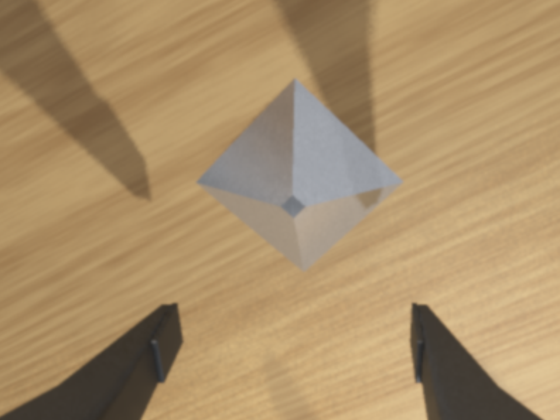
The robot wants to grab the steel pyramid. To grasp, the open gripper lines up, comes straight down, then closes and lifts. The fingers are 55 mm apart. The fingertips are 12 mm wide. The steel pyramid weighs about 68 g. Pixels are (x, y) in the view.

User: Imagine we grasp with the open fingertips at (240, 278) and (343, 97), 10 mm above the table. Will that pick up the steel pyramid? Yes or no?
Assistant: No
